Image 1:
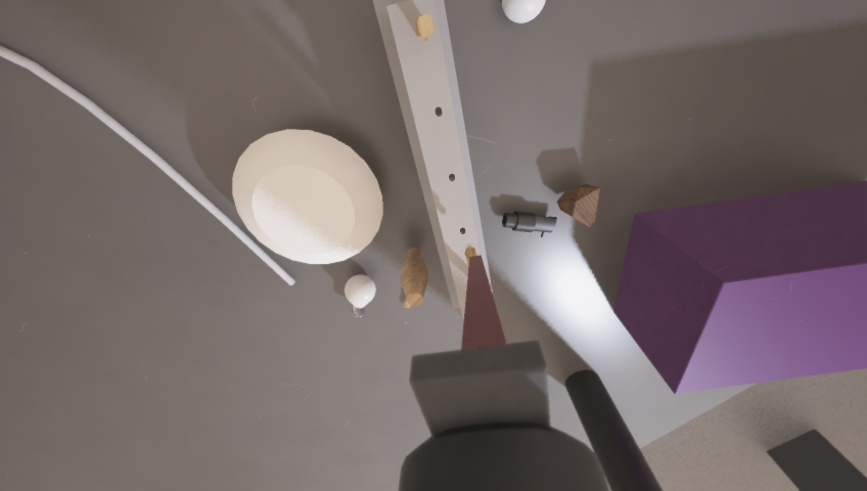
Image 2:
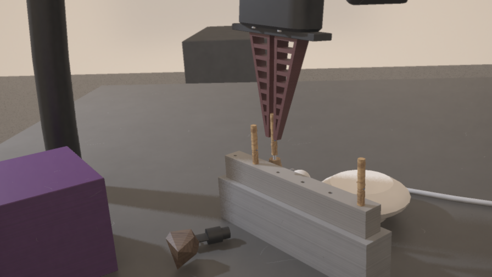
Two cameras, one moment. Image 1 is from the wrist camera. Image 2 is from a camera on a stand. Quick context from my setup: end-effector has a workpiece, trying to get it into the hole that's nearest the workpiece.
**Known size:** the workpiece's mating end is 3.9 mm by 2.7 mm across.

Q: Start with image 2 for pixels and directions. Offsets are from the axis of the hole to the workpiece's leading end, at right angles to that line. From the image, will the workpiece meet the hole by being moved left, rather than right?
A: No
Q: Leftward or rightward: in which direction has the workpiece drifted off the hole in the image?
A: Leftward
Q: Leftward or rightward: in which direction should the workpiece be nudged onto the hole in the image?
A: Rightward
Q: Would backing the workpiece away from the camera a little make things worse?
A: Yes
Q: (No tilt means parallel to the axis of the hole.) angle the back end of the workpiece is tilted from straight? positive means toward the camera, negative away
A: +2°
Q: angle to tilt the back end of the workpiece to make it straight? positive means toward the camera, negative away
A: -2°
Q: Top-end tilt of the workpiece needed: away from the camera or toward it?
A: The top end needs tilting 2° away from the camera.
